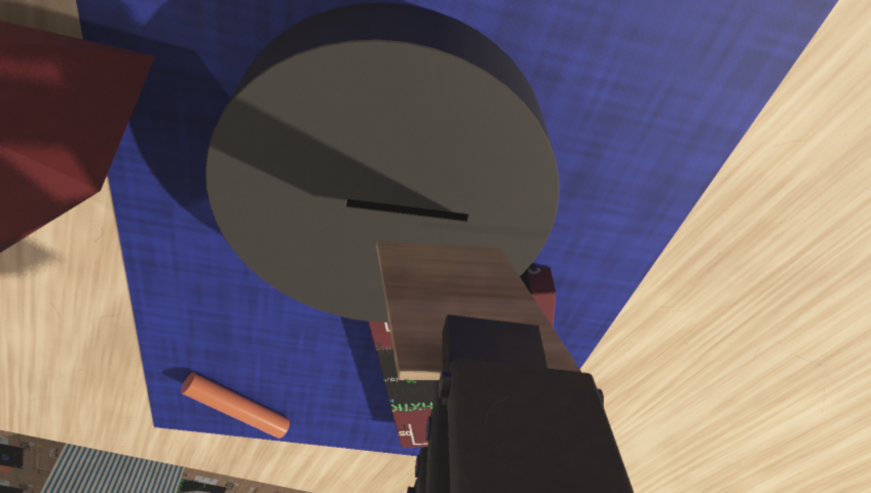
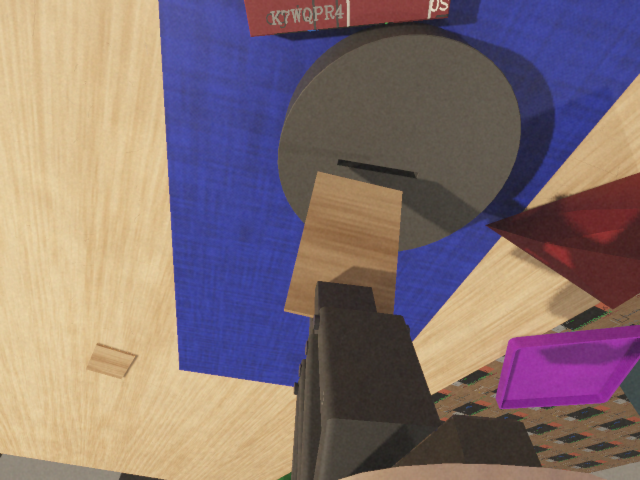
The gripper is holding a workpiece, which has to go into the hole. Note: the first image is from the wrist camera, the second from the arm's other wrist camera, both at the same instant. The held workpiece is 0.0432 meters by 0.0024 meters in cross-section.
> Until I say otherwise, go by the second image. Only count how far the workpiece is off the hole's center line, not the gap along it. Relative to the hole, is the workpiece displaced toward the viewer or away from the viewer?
Toward the viewer

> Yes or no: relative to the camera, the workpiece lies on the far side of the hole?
No

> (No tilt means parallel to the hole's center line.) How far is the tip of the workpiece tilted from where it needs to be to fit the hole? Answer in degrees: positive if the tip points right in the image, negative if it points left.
+13°

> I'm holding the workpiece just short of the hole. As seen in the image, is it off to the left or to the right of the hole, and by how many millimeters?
To the left, 10.5 mm

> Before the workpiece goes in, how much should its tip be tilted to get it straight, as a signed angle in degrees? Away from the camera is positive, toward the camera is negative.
+15°

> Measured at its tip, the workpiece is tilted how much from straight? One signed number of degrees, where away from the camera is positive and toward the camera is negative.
-15°

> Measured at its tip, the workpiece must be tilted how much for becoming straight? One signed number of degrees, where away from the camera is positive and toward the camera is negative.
+15°
